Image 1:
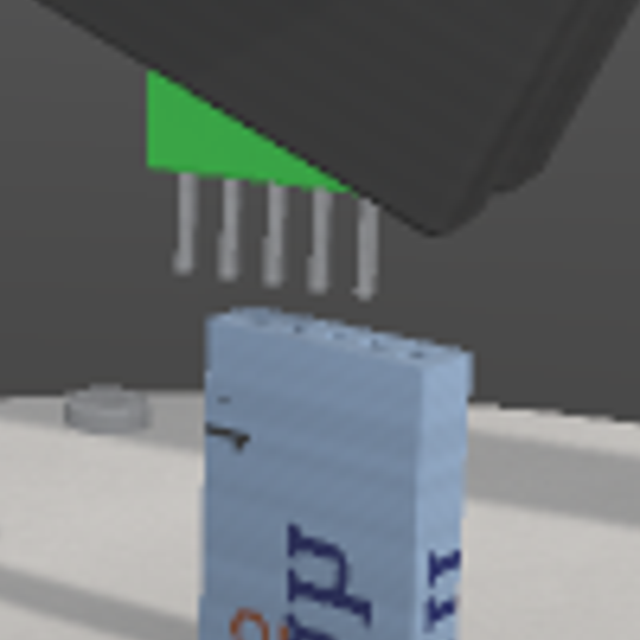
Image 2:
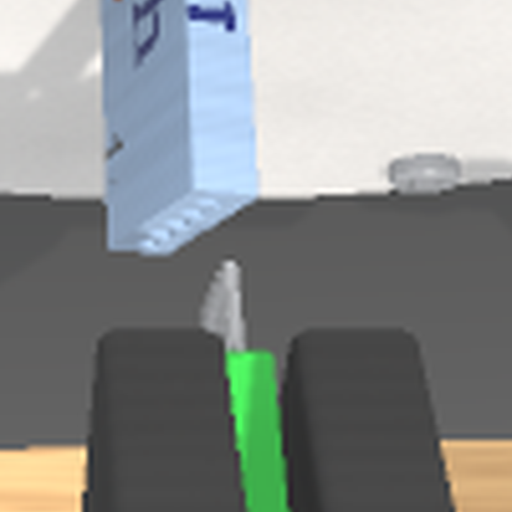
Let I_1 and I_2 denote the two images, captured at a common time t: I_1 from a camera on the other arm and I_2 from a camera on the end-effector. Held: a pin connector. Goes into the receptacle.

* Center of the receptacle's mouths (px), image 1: (336, 335)
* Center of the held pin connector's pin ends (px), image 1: (274, 282)
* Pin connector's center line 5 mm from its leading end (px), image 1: (278, 192)
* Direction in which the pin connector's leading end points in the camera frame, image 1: [0.01, 0.96, 0.27]
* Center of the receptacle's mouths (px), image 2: (179, 223)
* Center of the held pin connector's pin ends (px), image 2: (218, 284)
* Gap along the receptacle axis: 3.3 mm
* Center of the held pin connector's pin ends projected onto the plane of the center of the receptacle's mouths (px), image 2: (215, 235)
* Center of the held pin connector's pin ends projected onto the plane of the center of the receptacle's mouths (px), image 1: (272, 340)
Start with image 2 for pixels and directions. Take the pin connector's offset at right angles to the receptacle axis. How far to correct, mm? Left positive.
2.2 mm
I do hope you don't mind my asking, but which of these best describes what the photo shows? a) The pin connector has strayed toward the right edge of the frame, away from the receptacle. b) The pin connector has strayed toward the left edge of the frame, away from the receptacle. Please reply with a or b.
a
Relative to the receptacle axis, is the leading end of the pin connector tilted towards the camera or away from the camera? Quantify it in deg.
Away, 1°
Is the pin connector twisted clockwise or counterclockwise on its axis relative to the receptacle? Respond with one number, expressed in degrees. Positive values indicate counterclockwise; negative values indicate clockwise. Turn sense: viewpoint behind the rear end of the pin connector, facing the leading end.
17
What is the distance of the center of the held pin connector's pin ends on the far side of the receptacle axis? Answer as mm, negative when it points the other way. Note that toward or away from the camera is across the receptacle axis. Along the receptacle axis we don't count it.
3.0
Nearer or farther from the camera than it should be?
farther
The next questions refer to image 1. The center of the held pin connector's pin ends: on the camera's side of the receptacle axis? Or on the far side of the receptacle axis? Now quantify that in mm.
Camera's side, 1.6 mm
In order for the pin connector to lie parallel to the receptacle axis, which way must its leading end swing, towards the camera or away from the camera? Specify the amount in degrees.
Towards, 2°
